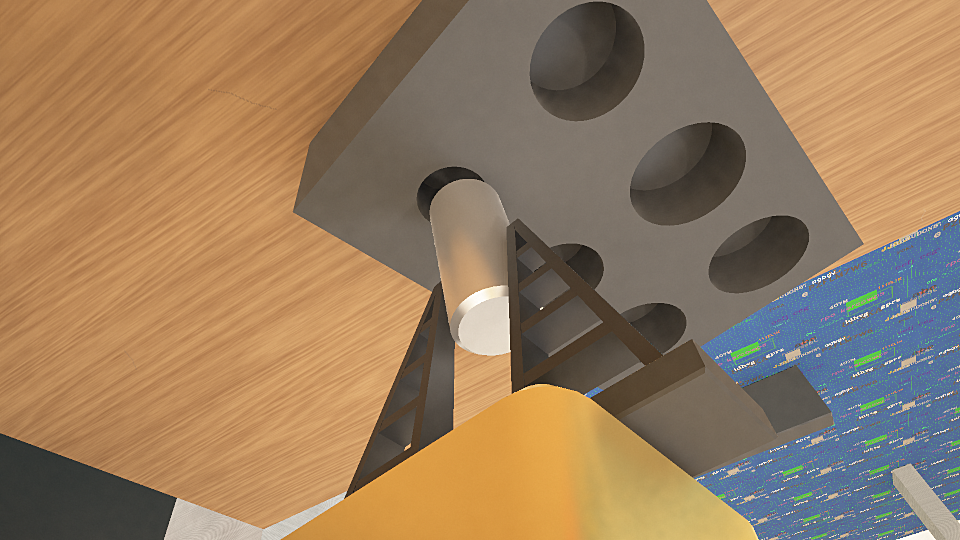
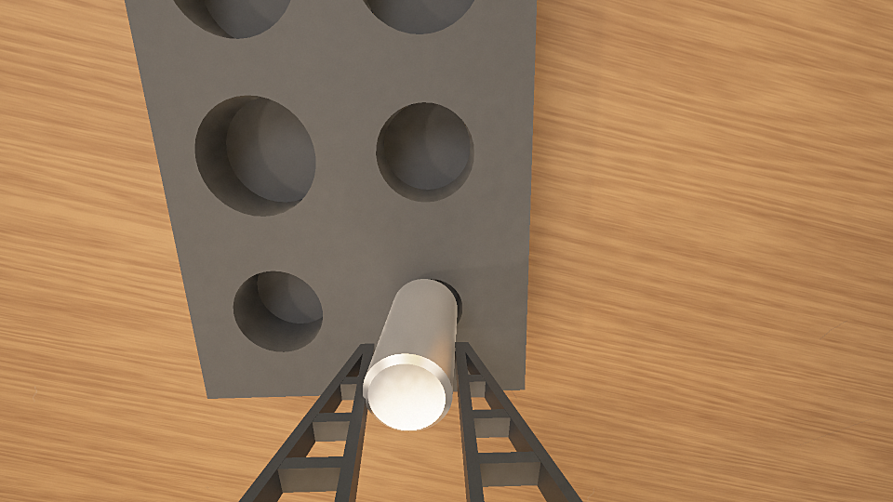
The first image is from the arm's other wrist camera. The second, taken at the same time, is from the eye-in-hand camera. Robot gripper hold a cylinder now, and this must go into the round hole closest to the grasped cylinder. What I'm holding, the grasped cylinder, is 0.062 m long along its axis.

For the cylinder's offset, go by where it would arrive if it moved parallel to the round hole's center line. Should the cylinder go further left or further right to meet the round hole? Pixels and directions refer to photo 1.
left

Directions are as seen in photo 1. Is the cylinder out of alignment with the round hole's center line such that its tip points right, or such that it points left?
Left

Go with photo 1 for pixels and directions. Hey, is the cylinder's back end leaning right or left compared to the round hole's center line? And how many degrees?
Right, 3°

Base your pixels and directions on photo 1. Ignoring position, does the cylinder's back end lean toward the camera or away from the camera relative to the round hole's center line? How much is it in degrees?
Toward, 2°

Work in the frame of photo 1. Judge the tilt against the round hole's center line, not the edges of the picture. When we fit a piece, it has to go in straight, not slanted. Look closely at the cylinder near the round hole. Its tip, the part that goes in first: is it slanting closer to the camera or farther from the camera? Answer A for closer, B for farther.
B
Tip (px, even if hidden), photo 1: (464, 208)
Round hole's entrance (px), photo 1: (452, 198)
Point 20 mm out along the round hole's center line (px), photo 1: (458, 230)
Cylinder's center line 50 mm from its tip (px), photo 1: (490, 298)
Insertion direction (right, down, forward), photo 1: [-0.13, -0.65, 0.75]
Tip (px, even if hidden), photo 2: (425, 306)
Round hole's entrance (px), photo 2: (430, 308)
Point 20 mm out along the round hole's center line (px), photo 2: (429, 330)
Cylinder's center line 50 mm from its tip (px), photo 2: (411, 375)
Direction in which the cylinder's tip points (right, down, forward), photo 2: [0.05, -0.31, 0.95]
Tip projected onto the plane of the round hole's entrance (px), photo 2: (425, 301)
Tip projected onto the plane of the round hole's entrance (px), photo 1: (463, 199)
